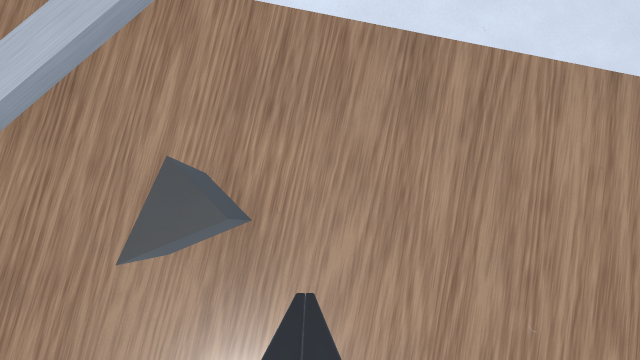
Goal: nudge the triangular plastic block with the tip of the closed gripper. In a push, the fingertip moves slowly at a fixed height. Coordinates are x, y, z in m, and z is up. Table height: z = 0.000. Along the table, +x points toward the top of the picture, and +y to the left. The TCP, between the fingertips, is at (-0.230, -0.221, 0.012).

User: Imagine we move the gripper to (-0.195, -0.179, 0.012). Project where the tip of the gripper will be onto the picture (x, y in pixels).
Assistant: (210, 219)

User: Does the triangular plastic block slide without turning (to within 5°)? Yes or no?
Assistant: No

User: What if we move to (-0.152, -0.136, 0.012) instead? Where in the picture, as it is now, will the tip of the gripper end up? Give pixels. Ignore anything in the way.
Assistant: (120, 122)

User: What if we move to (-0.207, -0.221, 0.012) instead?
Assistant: (305, 245)
